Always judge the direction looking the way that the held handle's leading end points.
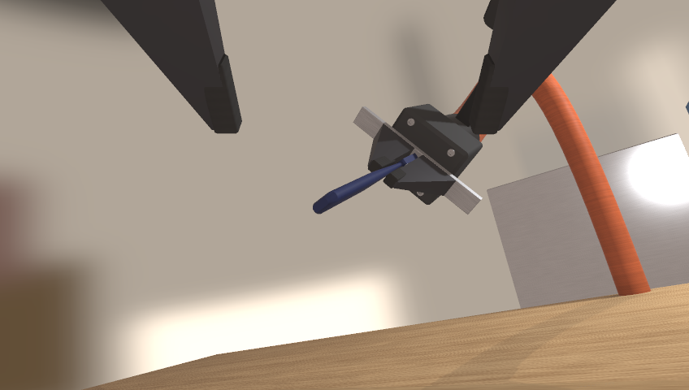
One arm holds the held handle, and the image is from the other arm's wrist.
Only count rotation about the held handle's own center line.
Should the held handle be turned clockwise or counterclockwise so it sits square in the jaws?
clockwise
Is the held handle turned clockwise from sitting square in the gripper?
no
